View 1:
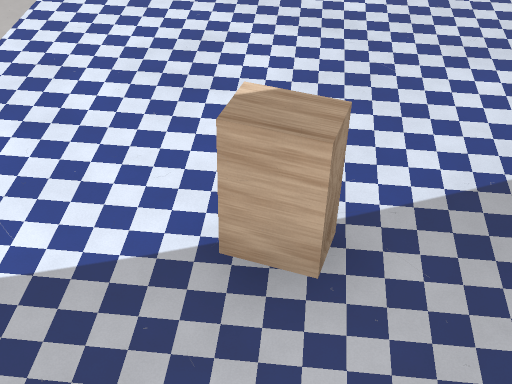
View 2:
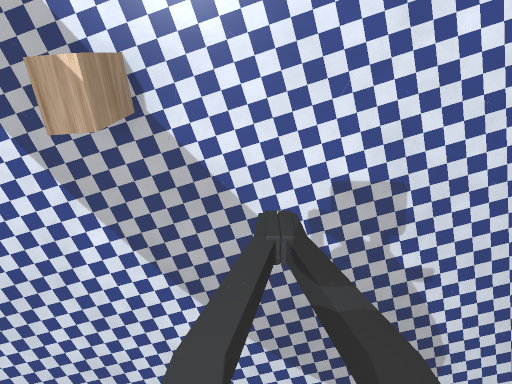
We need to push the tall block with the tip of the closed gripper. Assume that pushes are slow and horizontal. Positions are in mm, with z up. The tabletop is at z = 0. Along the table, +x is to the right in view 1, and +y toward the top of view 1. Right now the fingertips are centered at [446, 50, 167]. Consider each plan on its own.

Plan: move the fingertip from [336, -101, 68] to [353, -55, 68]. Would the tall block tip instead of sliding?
Yes.

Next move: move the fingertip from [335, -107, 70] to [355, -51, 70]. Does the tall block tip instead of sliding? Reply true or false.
true
